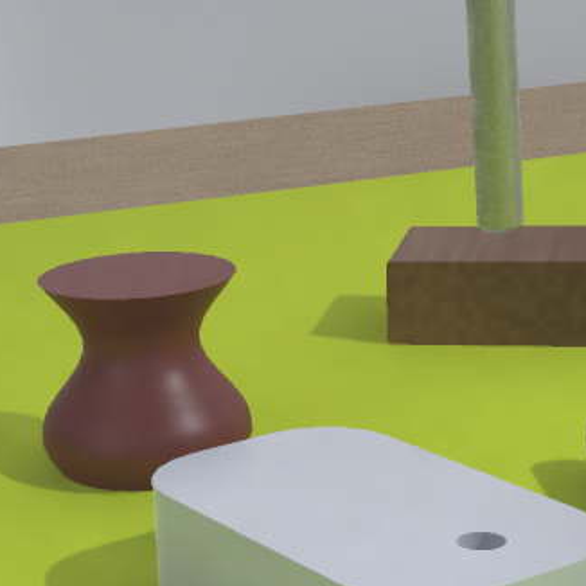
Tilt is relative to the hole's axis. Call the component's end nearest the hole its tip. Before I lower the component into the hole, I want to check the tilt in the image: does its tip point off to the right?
Yes
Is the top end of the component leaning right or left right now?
Left
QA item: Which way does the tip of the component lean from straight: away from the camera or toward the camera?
The tip leans 5° away from the camera.
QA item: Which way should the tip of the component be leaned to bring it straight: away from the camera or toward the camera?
The tip should be leaned 5° toward the camera.
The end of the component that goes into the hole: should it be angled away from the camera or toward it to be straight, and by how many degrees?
Toward the camera, 5°
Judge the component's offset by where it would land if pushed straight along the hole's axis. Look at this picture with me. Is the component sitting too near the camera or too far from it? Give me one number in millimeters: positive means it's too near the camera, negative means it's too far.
+2.0 mm
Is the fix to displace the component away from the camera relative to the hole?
Yes
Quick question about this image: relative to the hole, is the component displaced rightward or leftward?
It's displaced rightward.
